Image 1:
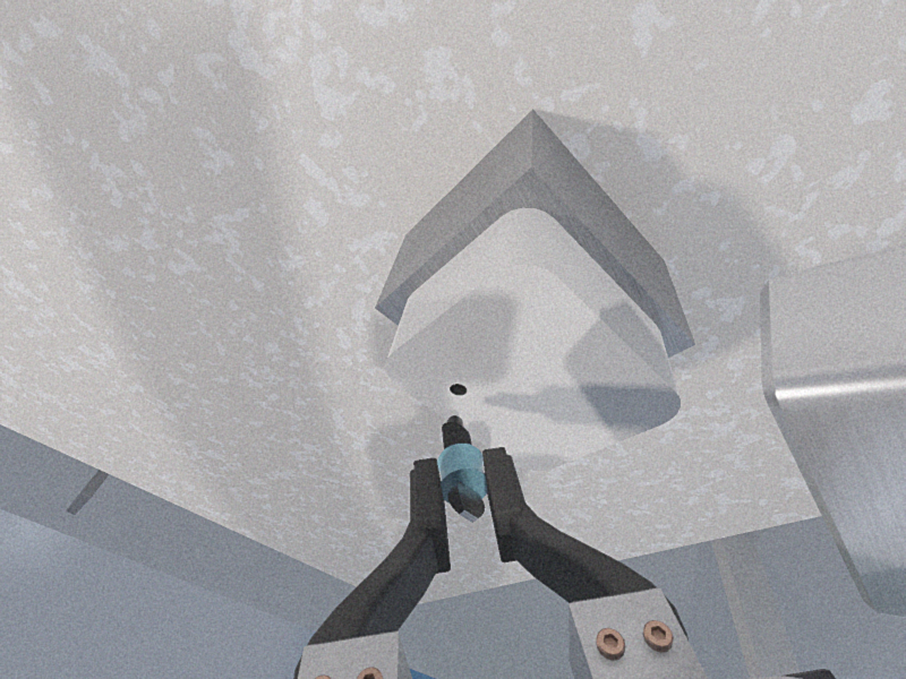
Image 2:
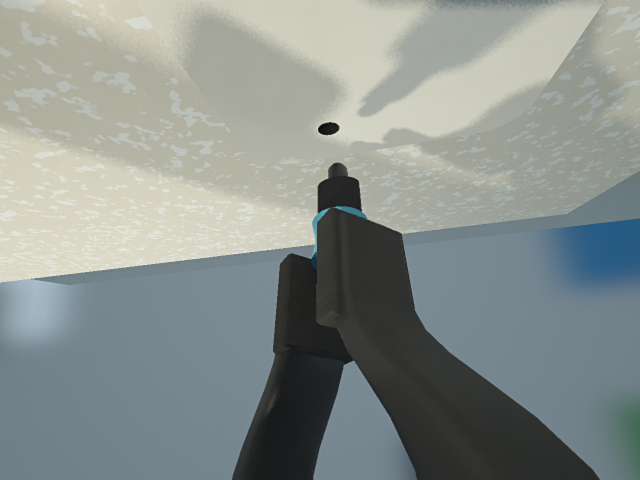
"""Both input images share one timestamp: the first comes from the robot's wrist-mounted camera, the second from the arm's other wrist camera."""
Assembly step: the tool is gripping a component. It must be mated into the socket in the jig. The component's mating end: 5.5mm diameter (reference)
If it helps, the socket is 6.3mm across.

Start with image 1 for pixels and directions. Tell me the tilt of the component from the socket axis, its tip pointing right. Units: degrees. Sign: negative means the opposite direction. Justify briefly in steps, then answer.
Tip at [454, 420]
30 mm back along its center line: [464, 486]
If it were straight, that would be at [440, 504]
The difference has a component of 20.5 px right
At about 3.59 px/mm, that's 20.5 / 3.59 = 5.7 mm
Its rear end leans asin(5.7 / 30) = 11° that way, so its tip points left
So: -11
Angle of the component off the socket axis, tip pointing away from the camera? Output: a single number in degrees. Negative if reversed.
17
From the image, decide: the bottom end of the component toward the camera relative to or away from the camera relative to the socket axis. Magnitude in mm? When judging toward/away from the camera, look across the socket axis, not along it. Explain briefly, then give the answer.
Image 1: tip at [454, 420], socket at [458, 389]
Image 2: tip at [337, 168], socket at [328, 128]
Let g be the gap along the axis, d the offset away from image 1's camera, and s the offset to the right in image 1
s ≈ 0.4 mm
In image 1 it looks 10.2 mm out along the axis: 0.76 g + 0.65 d = 10.2
In image 2 it looks 1.3 mm across the axis (right is positive): 0.66 d + 0.75 s = 1.3
Solving: g = 12.1 mm, d = 1.5 mm
So: away, 1.5 mm
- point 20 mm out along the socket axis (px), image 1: [450, 437]
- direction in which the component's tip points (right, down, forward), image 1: [-0.09, -0.45, 0.89]
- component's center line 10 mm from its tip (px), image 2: [338, 194]
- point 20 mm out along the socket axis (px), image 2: [335, 193]
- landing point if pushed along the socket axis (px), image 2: [333, 130]
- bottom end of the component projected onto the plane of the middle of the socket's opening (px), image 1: [458, 392]
